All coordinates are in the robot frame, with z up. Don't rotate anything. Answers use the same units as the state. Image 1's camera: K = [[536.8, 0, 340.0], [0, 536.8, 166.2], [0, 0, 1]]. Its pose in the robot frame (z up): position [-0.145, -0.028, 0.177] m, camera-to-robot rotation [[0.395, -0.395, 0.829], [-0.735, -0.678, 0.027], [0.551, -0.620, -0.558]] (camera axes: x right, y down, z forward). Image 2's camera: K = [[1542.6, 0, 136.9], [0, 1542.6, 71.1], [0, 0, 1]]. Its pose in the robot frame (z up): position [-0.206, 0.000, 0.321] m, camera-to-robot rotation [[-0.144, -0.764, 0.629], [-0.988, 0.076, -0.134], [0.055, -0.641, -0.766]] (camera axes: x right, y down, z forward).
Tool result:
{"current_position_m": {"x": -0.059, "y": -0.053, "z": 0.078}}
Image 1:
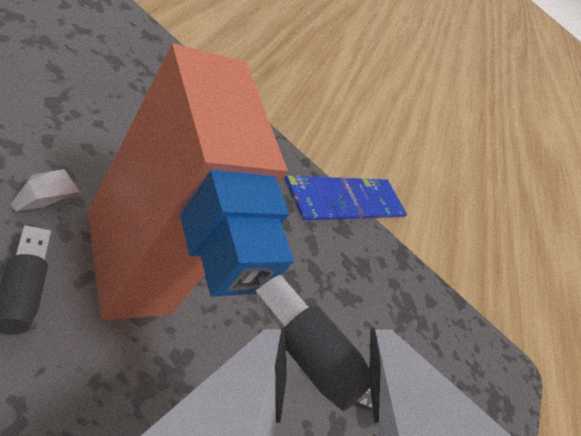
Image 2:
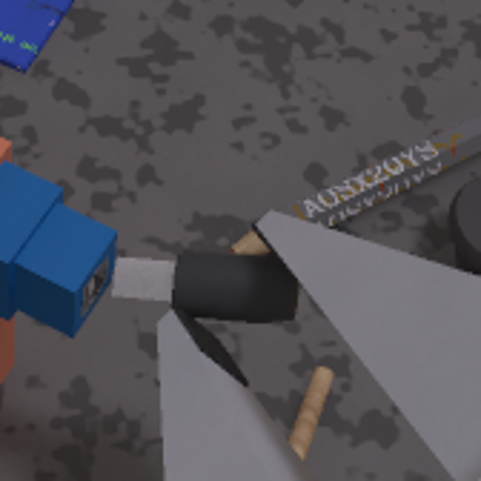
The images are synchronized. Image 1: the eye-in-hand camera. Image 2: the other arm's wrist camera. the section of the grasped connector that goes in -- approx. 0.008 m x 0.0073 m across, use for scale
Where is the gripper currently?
{"x": -0.059, "y": -0.053, "z": 0.078}
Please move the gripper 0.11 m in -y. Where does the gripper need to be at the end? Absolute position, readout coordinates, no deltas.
{"x": -0.059, "y": -0.163, "z": 0.078}
